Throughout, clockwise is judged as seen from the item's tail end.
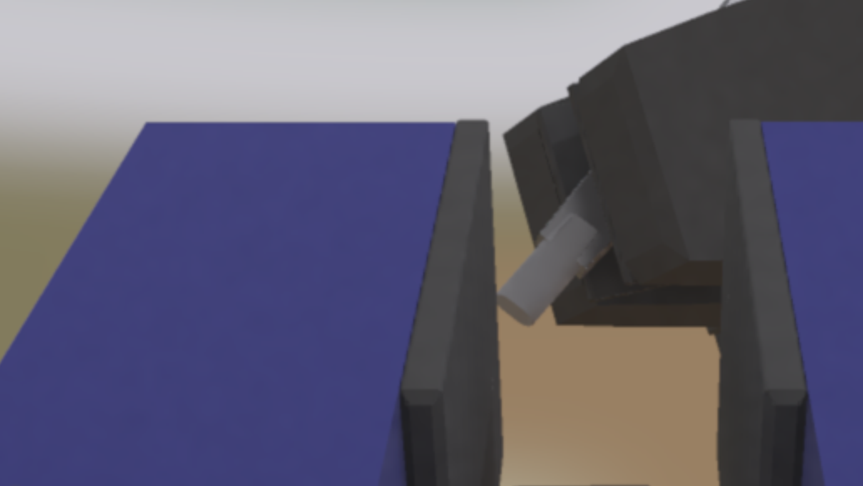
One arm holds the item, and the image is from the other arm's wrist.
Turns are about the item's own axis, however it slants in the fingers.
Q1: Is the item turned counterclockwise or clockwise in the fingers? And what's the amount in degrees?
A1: 19 degrees clockwise
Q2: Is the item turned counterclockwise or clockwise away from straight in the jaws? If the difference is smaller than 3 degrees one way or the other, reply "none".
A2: Clockwise
